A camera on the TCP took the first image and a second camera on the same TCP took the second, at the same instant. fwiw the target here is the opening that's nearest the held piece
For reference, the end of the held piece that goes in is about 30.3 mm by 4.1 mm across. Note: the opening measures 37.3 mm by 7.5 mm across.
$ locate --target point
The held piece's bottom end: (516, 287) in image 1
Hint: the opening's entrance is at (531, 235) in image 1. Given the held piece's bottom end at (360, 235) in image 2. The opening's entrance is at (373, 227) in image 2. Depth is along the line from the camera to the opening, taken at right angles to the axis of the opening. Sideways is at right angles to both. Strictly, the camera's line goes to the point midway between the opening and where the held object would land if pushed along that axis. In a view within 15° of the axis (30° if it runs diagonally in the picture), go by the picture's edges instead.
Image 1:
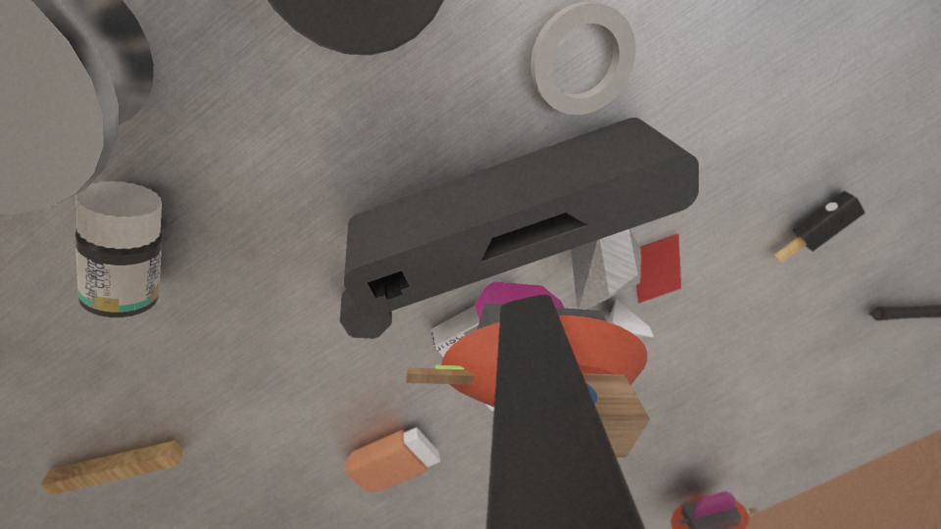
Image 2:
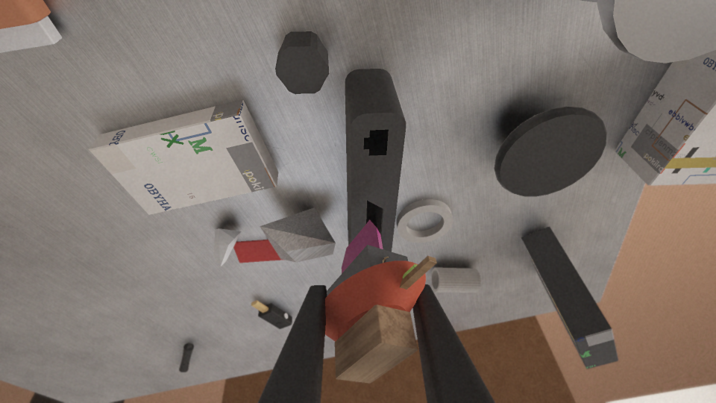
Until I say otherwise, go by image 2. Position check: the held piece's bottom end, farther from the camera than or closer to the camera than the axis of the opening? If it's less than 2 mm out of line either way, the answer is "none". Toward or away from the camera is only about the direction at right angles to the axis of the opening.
closer
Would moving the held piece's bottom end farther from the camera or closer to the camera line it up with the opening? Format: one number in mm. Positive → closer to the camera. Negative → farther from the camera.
-11.4
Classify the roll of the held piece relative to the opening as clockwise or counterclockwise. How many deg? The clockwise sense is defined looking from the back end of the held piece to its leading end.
clockwise, 29°
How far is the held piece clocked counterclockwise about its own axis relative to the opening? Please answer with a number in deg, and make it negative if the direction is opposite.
-29
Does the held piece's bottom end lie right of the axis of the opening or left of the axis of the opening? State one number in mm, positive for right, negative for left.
-6.7
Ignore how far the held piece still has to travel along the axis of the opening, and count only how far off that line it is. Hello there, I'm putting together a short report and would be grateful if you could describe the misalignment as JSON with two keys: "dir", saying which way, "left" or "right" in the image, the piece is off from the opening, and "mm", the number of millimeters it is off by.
{"dir": "left", "mm": 6.7}
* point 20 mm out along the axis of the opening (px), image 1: (549, 269)
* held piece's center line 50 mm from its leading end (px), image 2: (372, 344)
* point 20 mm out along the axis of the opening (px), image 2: (378, 260)
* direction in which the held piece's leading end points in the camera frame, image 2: [-0.08, -0.70, 0.71]
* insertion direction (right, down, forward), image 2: [-0.08, -0.70, 0.71]
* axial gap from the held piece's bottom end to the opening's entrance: 13.4 mm
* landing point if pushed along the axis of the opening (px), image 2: (357, 213)
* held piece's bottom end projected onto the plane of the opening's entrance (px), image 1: (507, 263)
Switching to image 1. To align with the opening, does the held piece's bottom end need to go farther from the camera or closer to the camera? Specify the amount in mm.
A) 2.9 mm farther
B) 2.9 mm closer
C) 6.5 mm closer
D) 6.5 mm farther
C
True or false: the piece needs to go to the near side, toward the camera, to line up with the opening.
True
